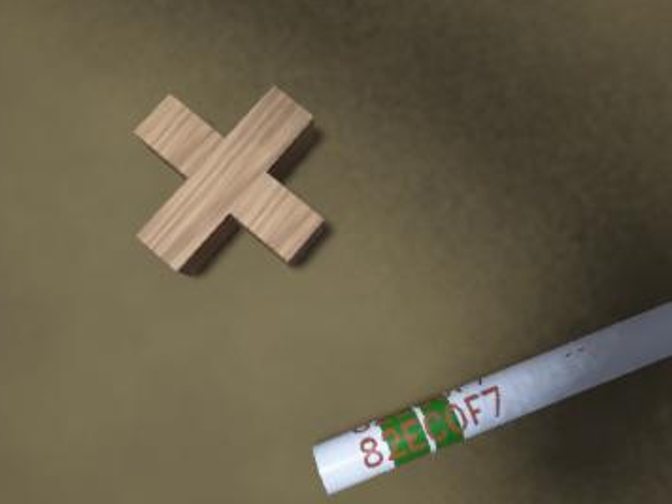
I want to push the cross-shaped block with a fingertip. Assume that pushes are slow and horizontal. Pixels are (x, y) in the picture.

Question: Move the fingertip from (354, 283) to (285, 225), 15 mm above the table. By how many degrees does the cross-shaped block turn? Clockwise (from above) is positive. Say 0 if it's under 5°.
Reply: 0
